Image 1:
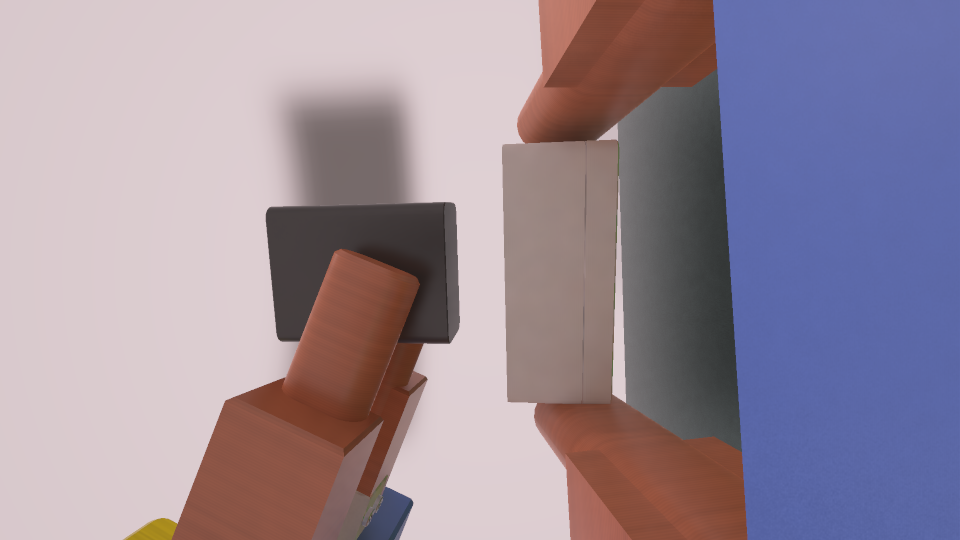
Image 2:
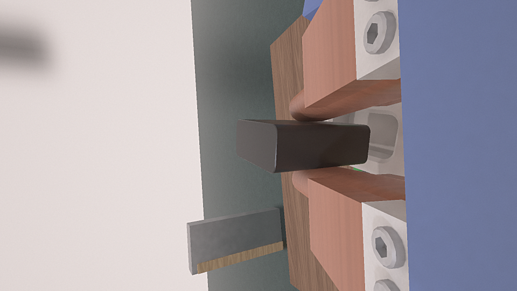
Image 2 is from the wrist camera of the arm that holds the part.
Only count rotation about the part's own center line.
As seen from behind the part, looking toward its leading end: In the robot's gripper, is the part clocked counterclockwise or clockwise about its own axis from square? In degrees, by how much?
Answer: clockwise, 10°

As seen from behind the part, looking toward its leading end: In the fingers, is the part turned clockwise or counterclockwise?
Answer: clockwise

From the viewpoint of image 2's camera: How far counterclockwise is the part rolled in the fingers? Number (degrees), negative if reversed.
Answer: -10
